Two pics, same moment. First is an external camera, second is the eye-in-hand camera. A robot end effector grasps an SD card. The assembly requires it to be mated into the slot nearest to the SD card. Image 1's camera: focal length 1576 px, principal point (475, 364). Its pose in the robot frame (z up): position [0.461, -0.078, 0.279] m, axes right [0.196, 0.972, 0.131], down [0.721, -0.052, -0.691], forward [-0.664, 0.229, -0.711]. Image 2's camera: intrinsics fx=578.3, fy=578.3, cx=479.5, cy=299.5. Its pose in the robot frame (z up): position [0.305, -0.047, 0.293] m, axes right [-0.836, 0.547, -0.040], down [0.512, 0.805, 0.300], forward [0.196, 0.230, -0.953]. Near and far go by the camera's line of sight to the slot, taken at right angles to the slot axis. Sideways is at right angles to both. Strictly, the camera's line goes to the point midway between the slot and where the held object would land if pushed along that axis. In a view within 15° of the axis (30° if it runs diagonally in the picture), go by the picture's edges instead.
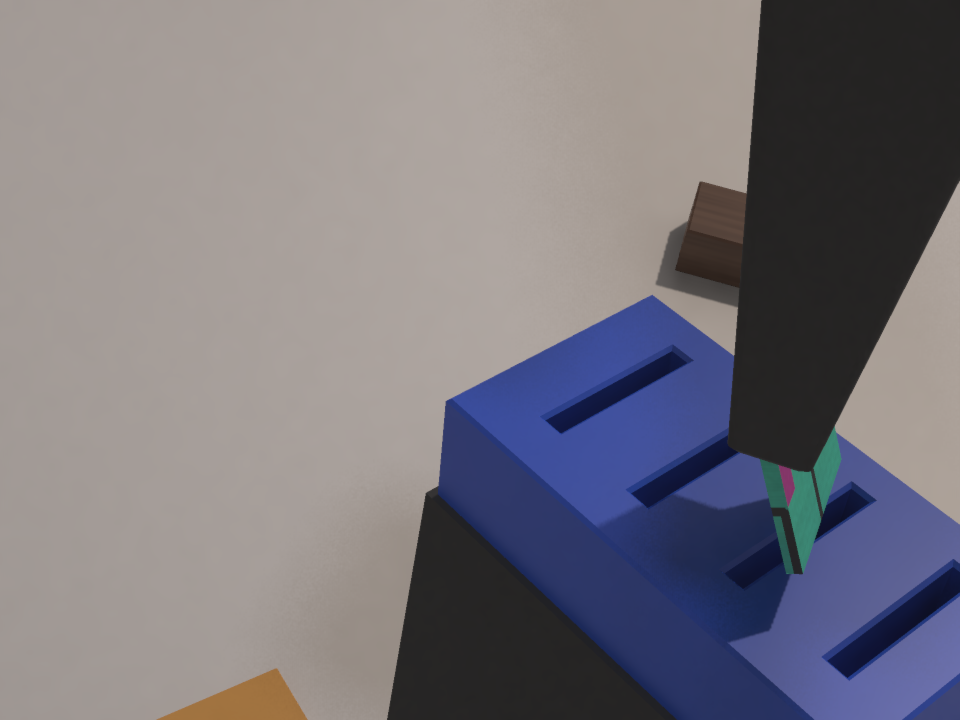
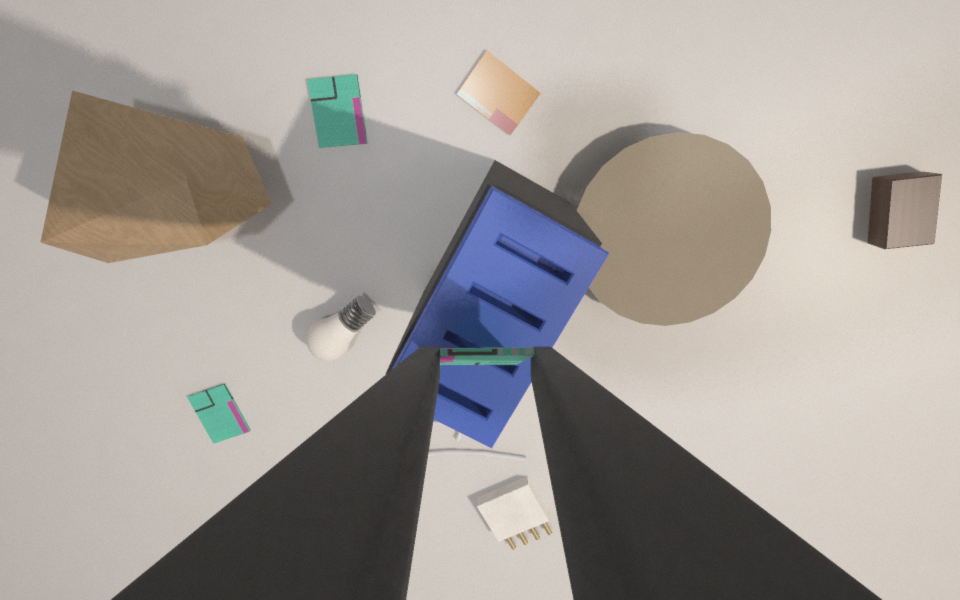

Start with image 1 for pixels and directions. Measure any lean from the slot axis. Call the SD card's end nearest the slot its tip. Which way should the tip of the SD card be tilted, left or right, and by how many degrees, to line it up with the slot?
Left, 23 degrees

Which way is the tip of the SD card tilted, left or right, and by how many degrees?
Right, 23 degrees

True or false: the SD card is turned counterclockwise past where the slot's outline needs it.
True

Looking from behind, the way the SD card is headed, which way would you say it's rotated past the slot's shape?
Counterclockwise.

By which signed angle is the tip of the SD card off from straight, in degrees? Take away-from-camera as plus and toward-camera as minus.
-5°

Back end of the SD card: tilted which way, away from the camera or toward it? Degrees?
Away from the camera, 5°

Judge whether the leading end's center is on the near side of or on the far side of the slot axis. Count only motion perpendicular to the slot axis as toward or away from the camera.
Near side

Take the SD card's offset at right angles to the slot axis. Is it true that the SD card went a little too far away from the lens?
No
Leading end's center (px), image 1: (815, 515)
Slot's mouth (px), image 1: (800, 533)
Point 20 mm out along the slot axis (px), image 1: (834, 423)
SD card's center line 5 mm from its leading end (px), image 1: (808, 483)
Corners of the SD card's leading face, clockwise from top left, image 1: (826, 460), (841, 460), (803, 575), (786, 574)
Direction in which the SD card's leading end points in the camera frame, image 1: [0.27, 0.84, 0.46]
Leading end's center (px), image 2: (477, 361)
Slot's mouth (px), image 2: (480, 353)
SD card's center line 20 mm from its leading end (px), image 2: (483, 355)
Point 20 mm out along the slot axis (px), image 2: (480, 375)
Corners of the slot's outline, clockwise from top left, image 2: (447, 330), (517, 366), (512, 375), (442, 339)
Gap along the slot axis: 4.8 mm
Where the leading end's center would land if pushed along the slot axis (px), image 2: (477, 356)
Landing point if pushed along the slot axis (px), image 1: (807, 540)

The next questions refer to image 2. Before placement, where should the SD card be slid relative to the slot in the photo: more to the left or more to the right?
It should be slid more to the right.

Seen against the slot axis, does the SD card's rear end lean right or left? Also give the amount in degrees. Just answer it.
5 degrees right

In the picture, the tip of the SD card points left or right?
left
